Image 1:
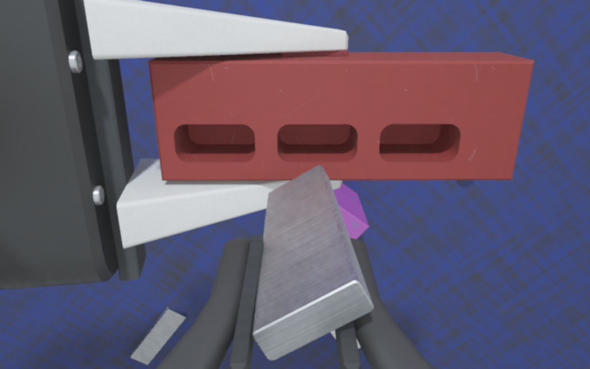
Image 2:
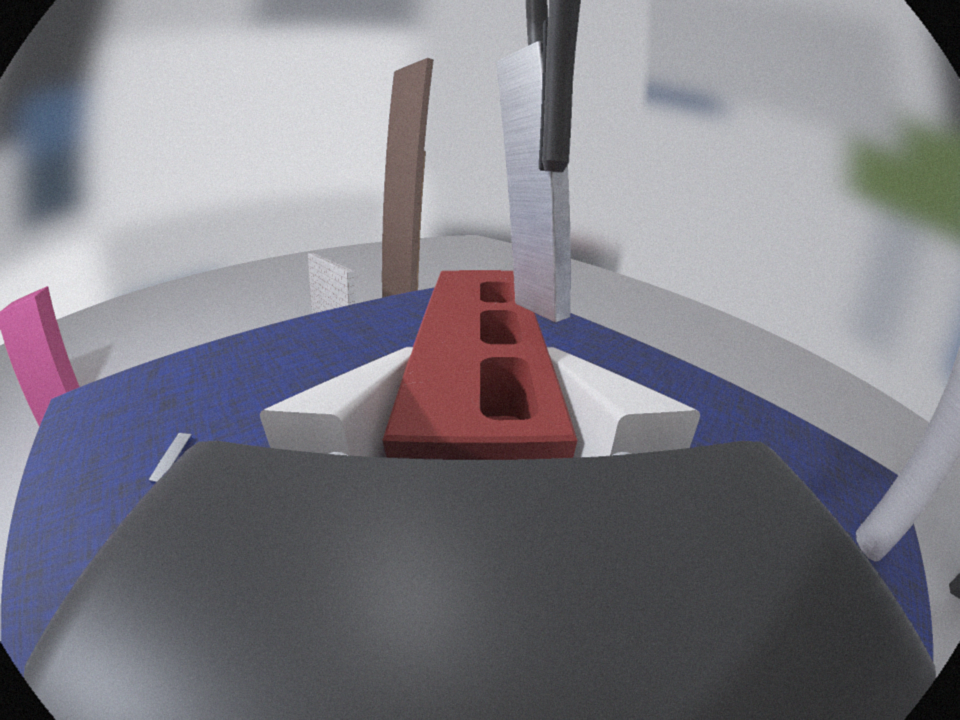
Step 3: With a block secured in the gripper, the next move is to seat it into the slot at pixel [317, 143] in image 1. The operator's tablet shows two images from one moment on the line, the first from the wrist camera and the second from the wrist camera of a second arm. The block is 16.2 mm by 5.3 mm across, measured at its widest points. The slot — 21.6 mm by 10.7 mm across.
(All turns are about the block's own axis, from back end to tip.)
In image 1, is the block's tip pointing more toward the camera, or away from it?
away

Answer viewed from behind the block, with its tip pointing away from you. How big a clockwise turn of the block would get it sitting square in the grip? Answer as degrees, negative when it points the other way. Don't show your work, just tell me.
30
